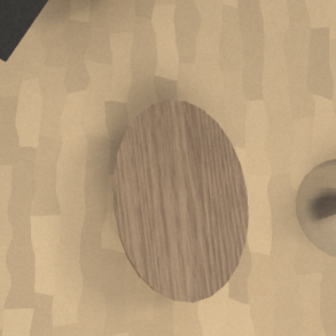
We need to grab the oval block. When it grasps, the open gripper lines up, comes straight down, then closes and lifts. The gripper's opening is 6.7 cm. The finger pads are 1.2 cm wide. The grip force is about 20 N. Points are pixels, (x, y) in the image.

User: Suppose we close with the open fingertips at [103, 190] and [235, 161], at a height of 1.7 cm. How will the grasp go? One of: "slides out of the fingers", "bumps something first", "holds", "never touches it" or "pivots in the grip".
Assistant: holds
